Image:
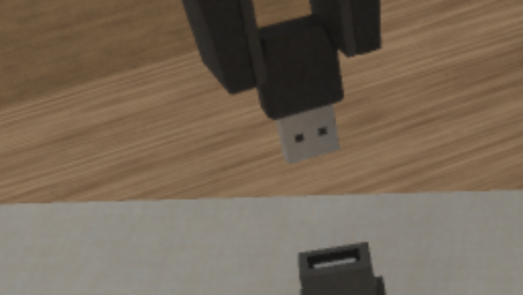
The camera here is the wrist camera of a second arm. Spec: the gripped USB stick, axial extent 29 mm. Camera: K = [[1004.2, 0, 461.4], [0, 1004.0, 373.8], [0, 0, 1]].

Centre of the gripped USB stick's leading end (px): [311, 152]
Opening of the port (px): [333, 258]
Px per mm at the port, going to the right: 4.3
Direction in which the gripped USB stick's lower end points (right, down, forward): [0.04, 0.70, 0.71]
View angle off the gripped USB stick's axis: 58°
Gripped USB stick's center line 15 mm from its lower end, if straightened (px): [297, 91]
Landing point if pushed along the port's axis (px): [332, 246]
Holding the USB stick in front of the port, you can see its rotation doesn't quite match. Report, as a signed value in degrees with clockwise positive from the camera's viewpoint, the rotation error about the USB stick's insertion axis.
-17 degrees
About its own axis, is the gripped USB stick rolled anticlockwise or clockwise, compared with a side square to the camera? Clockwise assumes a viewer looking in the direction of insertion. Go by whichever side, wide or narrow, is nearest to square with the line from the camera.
Anticlockwise
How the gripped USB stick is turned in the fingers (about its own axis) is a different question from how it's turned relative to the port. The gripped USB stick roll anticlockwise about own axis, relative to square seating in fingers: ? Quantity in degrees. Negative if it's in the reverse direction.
-4
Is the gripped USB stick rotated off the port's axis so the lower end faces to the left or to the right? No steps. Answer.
Left
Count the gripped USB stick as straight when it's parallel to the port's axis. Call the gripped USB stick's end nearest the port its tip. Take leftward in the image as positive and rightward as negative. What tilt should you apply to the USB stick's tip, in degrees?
-2°
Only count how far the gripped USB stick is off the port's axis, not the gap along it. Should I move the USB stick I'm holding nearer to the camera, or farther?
I should move it nearer.
